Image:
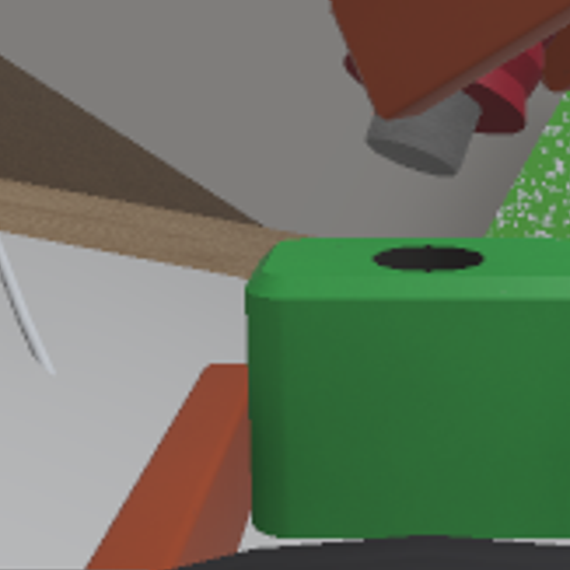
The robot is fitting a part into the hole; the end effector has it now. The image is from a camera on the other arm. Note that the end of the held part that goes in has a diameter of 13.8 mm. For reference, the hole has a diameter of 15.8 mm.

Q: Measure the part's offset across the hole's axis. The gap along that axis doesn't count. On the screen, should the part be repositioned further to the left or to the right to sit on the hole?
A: It should be repositioned further to the right.
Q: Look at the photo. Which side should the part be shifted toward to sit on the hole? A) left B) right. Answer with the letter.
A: B
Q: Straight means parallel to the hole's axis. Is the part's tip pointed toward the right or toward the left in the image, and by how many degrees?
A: Toward the left, 20°
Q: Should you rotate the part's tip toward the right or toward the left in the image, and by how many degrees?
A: Toward the right, 20°
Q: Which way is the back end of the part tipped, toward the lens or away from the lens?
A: Away from the lens
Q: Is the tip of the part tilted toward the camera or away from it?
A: toward
